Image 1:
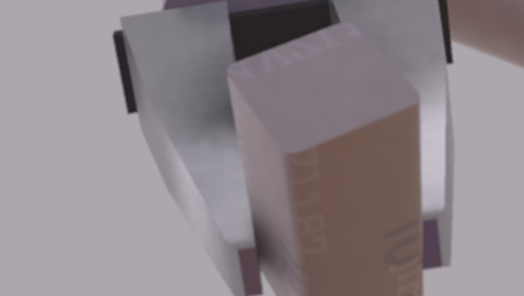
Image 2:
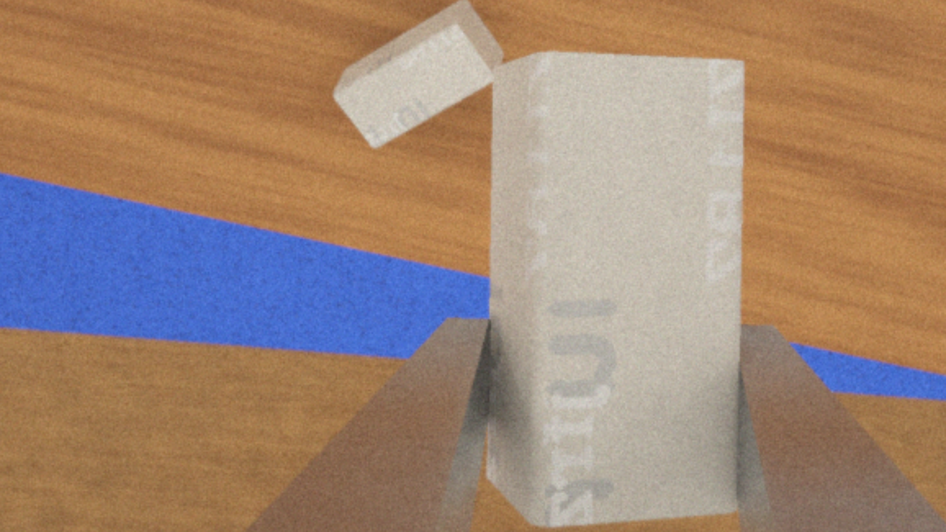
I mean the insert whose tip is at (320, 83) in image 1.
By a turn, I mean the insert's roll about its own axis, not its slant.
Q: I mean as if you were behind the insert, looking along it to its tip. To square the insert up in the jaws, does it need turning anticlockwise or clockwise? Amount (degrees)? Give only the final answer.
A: 19° anticlockwise

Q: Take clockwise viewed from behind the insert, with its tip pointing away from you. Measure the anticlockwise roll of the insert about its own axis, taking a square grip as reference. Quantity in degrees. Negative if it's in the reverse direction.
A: -19

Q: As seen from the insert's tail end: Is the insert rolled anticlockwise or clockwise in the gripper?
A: Clockwise
